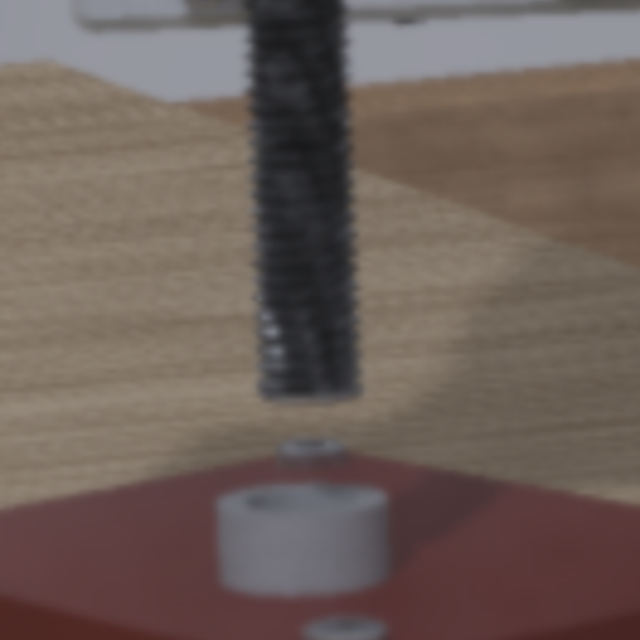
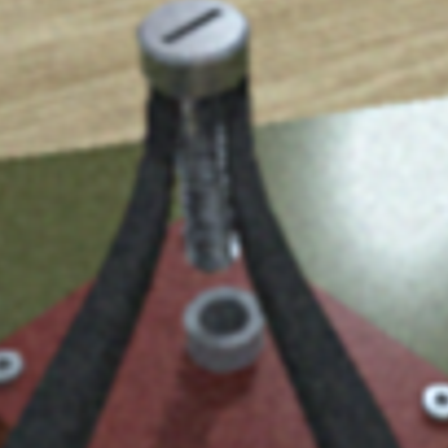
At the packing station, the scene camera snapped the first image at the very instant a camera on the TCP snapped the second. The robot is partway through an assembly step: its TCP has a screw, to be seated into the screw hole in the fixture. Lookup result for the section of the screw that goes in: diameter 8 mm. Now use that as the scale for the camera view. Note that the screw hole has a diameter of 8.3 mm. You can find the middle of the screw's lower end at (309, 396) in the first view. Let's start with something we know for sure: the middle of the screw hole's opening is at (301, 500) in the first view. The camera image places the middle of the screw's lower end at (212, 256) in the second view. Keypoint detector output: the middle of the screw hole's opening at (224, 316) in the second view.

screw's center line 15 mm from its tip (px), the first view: (302, 195)
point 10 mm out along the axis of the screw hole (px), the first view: (294, 369)
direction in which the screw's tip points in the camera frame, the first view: [0.07, 0.99, 0.15]
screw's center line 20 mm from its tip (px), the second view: (204, 162)
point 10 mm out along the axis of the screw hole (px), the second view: (221, 273)
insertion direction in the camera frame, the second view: [-0.01, 0.79, 0.62]
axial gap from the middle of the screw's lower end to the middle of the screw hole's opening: 8.8 mm
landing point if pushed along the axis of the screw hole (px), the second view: (214, 293)
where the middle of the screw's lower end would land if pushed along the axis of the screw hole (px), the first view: (316, 512)
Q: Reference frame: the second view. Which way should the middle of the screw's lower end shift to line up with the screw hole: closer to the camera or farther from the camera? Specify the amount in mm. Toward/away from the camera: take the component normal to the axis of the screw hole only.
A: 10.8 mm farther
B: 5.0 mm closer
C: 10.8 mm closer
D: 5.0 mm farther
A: B
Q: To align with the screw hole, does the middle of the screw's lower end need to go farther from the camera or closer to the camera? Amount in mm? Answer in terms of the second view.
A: 5.0 mm closer
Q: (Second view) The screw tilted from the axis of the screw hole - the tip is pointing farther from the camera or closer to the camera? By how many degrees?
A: 0°
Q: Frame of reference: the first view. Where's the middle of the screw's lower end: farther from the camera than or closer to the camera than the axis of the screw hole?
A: closer
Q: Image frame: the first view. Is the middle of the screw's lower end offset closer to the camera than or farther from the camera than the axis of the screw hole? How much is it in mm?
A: 5.0 mm closer
